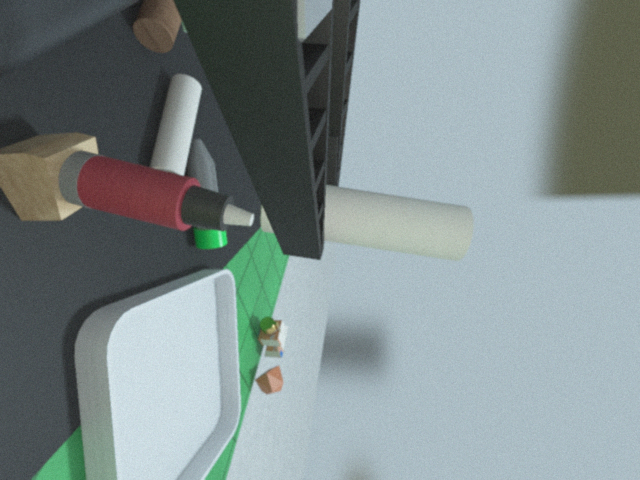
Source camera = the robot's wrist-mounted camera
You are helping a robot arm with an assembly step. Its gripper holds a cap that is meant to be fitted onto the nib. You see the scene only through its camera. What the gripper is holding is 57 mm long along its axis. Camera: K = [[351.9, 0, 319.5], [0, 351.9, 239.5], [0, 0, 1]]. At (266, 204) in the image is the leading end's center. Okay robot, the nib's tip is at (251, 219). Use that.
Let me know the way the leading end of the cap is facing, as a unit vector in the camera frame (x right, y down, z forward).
[-0.99, -0.15, 0.00]
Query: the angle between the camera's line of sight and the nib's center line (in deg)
77 deg
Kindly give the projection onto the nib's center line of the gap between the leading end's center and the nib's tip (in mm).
5.9 mm
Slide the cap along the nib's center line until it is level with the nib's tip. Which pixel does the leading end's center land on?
(246, 199)
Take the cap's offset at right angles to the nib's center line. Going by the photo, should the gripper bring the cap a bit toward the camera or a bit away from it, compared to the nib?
A bit away from the camera, 11.8 mm.
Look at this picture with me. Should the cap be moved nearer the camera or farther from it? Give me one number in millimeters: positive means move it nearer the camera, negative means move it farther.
-11.8 mm
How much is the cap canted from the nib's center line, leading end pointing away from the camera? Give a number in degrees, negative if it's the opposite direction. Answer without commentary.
-2
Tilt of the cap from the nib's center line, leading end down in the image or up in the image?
down
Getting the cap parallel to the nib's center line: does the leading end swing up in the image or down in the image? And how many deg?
up, 5 deg
